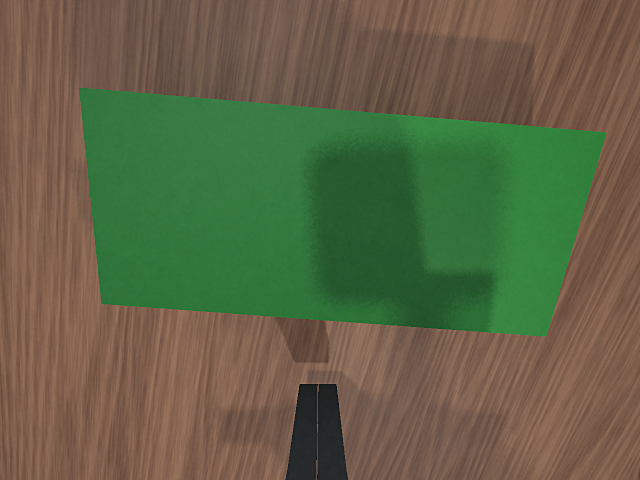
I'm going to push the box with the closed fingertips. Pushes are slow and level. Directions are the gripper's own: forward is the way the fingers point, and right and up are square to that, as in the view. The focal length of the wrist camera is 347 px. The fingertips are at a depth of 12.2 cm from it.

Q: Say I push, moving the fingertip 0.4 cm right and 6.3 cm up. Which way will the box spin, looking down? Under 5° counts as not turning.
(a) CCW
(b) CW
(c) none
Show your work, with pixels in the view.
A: The push goes from (317, 392) to (332, 217).
In the view, it goes mostly up.
The center of mass is at (333, 212).
The push's line passes through the center of mass.
Pushing up, through the center of mass, slides it with almost no turn.
Answer: c
